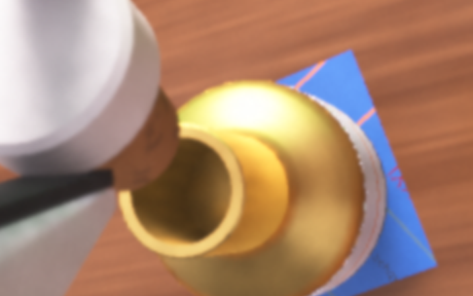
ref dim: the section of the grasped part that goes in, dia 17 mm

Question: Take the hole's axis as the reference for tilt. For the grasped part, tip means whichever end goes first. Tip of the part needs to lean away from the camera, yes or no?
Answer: Yes
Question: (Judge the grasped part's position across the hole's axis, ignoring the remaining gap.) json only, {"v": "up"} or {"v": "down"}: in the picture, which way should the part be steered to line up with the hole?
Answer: {"v": "down"}
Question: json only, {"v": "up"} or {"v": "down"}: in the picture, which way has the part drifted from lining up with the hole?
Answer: {"v": "up"}
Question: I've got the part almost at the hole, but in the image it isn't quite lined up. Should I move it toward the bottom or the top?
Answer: bottom
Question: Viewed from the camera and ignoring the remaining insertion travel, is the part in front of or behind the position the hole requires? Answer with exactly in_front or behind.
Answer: in_front
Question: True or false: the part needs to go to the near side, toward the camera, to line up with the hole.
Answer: False
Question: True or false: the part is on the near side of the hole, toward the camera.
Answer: True
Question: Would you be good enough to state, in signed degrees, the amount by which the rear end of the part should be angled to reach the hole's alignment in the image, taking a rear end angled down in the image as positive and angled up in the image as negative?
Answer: +16.3°
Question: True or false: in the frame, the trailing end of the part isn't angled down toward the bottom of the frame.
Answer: True
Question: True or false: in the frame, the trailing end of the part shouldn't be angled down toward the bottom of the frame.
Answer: False
